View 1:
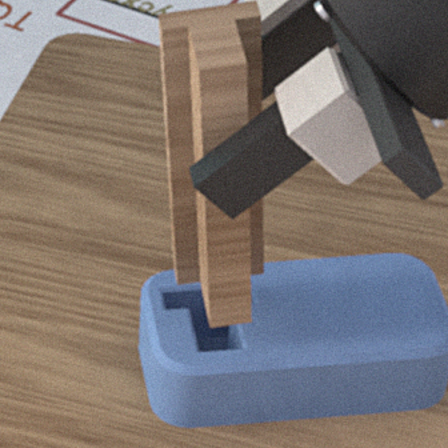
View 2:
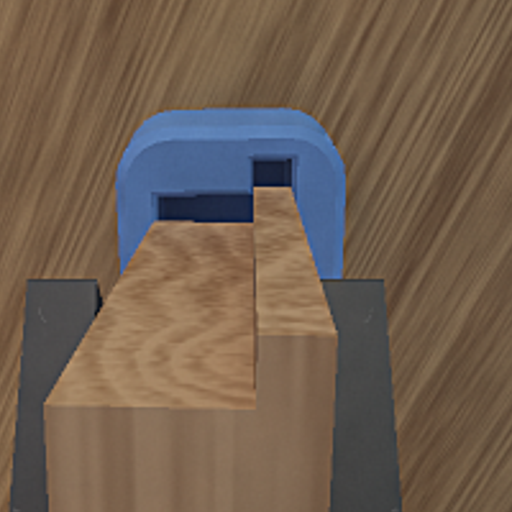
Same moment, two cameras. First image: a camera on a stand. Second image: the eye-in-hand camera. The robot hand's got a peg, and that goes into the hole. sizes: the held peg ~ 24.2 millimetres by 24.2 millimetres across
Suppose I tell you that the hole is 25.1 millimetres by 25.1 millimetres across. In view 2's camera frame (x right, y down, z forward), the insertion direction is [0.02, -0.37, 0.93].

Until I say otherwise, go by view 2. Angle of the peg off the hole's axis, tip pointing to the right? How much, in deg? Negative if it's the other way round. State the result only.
+2
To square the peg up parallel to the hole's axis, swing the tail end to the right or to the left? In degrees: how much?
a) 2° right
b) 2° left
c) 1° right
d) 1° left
a
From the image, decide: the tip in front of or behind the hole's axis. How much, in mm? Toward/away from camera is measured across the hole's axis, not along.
behind, 2.2 mm
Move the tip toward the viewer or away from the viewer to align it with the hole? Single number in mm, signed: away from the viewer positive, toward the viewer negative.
-2.2
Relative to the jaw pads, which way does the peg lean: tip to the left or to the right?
right
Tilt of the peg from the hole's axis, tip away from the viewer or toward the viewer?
away
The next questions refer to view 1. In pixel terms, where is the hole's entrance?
(213, 316)
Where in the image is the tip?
(223, 293)
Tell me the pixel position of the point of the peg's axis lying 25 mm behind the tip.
(221, 227)
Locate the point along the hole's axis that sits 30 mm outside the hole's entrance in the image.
(220, 235)
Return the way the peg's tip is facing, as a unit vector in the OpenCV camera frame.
[0.13, 0.70, 0.71]
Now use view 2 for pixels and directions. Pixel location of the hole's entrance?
(224, 227)
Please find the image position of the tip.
(221, 253)
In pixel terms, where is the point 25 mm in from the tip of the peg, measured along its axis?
(215, 287)
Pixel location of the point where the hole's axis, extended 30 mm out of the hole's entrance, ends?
(224, 279)
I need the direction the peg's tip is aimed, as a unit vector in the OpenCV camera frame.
[0.05, -0.28, 0.96]
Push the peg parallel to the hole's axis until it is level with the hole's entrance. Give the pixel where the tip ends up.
(221, 238)
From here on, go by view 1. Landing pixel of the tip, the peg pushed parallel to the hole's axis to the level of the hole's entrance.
(221, 317)
